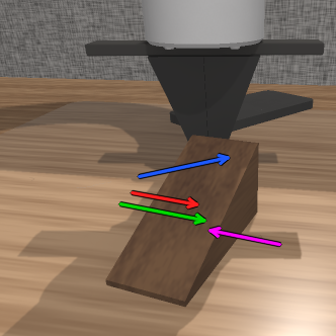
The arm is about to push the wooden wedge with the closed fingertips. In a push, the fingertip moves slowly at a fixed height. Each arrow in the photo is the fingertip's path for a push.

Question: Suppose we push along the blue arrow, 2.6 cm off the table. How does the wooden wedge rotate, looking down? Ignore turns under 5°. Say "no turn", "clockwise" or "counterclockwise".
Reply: clockwise
